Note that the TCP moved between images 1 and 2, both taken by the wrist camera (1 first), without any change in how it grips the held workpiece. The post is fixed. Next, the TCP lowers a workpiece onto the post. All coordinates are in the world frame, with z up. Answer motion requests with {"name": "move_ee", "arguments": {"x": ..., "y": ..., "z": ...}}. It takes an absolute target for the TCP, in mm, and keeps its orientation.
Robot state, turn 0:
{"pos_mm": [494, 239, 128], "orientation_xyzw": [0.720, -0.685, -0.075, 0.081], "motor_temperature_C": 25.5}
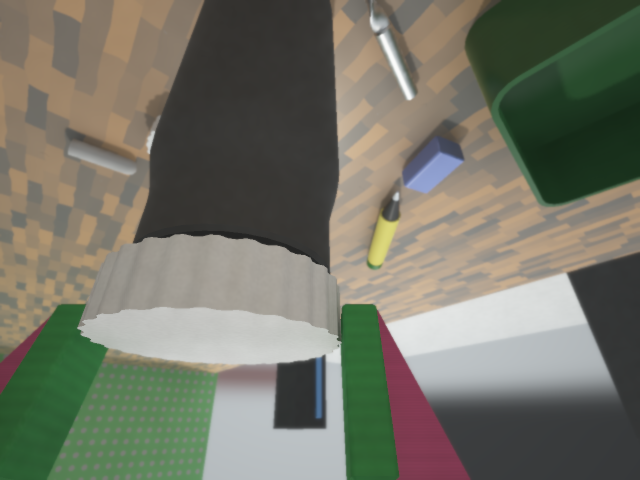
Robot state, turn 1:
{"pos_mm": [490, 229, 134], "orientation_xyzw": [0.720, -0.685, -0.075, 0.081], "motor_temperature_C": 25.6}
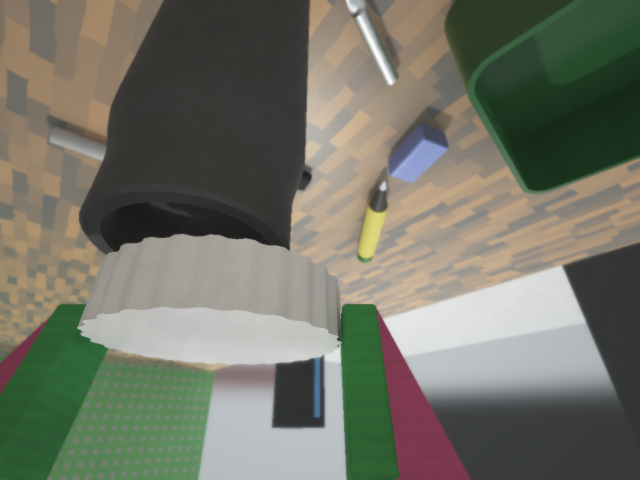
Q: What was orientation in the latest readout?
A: [0.720, -0.685, -0.075, 0.081]
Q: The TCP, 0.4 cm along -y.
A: {"name": "move_ee", "arguments": {"x": 490, "y": 225, "z": 134}}
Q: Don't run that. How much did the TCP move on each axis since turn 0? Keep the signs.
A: [-4, -10, 6]
